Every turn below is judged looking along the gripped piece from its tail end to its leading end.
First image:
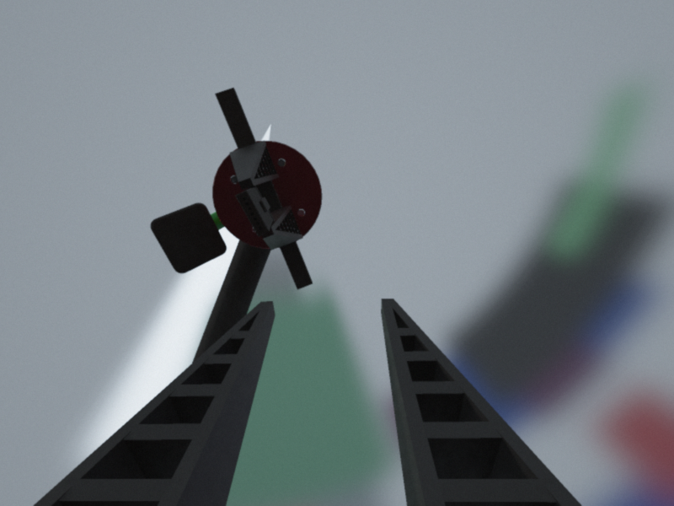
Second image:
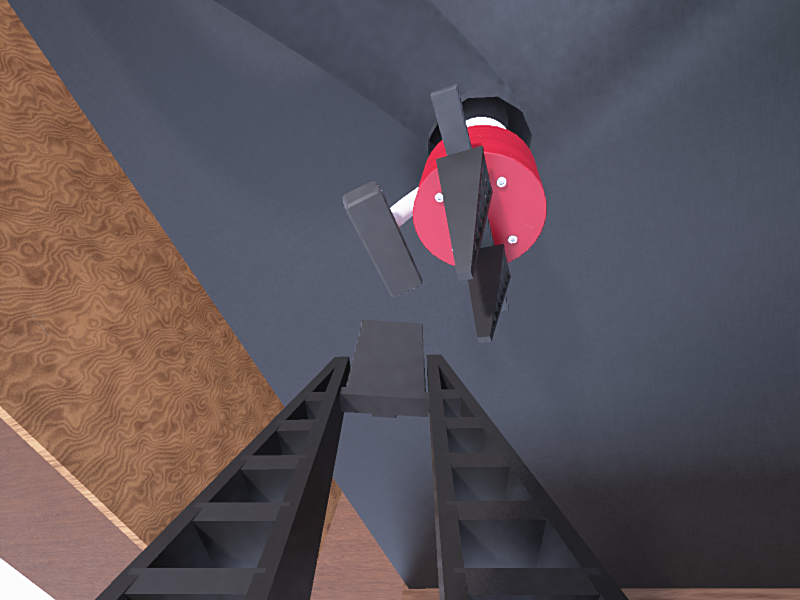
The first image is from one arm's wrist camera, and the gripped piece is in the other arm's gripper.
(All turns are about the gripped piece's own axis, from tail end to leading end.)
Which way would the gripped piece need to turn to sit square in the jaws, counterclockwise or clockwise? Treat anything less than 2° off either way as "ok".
counterclockwise
